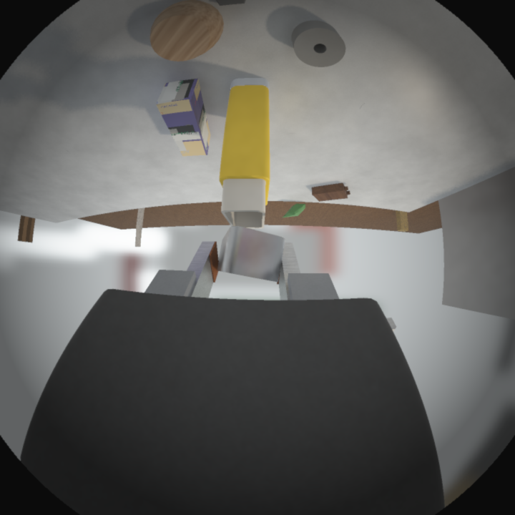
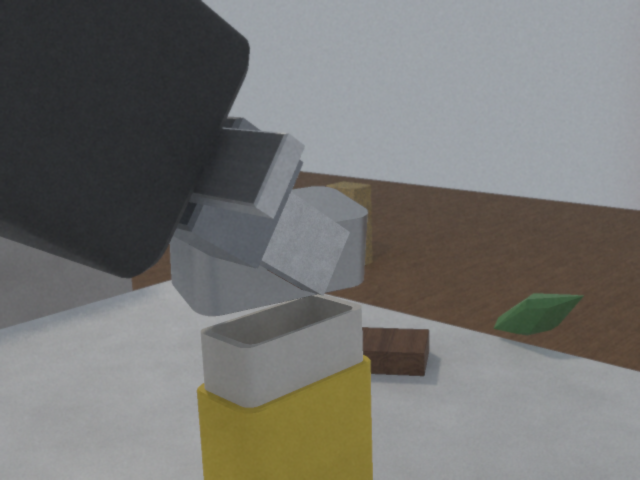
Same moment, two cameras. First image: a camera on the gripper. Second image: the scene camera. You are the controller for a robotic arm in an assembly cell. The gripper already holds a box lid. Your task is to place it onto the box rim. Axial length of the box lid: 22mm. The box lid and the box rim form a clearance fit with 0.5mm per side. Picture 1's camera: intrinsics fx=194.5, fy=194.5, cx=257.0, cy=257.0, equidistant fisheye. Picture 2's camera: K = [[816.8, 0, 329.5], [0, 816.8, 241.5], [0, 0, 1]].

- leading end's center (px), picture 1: (248, 239)
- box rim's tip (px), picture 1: (245, 220)
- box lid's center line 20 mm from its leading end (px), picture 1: (242, 272)
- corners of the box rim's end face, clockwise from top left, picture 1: (219, 210), (265, 210), (263, 228), (232, 228)
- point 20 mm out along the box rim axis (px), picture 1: (245, 252)
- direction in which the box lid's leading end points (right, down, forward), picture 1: [0.18, -0.98, 0.11]
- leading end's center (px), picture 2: (269, 280)
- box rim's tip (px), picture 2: (283, 318)
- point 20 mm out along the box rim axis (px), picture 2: (280, 254)
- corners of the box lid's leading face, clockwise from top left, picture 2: (166, 277), (325, 247), (371, 283), (200, 320)
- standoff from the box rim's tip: 12 mm
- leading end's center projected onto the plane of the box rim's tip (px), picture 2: (271, 319)
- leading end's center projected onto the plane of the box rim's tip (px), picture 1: (249, 219)

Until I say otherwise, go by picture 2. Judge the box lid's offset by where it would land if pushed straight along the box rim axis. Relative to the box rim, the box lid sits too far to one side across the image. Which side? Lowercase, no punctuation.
left

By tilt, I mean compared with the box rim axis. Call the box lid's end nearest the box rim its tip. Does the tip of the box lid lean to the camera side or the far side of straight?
It leans to the far side, by 10°.

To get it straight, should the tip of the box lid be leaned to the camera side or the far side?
Lean it 10° to the camera side.

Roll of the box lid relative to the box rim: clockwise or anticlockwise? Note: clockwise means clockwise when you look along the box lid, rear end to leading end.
clockwise

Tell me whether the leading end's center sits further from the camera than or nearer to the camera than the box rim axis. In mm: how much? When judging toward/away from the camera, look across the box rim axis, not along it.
0 mm

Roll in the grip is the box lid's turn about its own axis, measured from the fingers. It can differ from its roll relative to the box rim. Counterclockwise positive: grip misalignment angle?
-16°

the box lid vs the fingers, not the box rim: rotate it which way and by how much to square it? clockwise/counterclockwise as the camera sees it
counterclockwise, 16°

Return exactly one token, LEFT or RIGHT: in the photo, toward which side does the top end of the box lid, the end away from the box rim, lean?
RIGHT

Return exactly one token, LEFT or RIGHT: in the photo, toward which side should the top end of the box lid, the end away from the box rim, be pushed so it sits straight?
LEFT

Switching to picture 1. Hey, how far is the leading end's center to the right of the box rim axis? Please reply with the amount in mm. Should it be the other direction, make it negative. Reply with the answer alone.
+2
